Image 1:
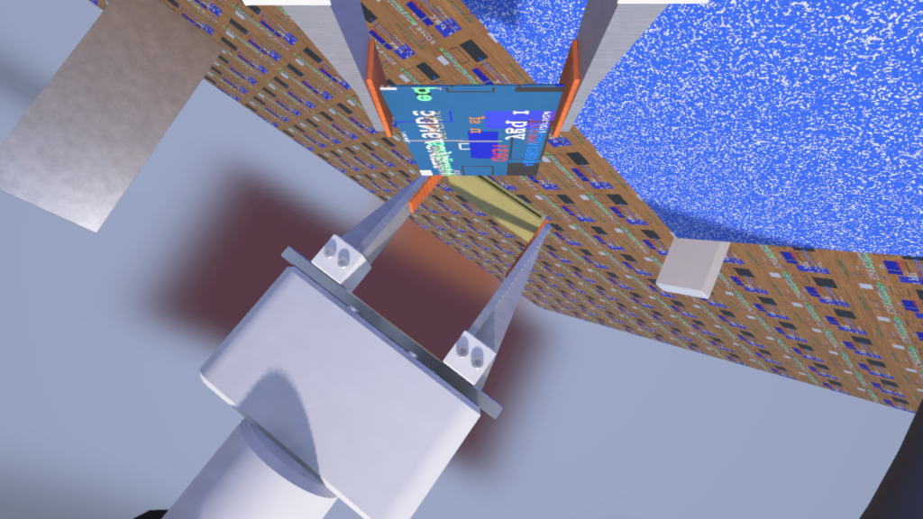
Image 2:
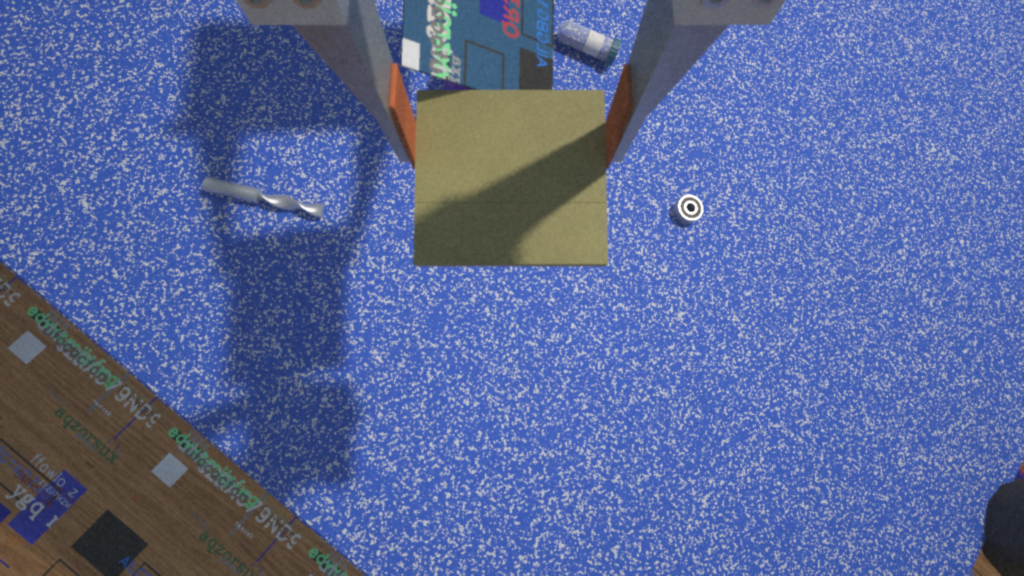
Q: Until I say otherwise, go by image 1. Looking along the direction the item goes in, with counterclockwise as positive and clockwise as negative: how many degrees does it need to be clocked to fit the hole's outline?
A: -34°

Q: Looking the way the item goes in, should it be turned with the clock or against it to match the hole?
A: With it

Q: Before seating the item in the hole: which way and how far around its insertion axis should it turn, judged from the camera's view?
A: clockwise 34°

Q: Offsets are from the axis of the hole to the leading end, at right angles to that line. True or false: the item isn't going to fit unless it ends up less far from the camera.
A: True

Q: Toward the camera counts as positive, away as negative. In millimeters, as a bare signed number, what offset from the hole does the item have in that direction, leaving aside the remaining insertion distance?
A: -5.3

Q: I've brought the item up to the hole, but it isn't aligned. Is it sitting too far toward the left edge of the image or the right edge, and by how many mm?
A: The left edge, 6.6 mm

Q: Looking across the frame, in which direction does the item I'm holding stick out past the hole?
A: To the left.

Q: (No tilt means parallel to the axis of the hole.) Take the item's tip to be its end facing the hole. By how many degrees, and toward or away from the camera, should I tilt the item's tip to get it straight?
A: 2 degrees, toward the camera.
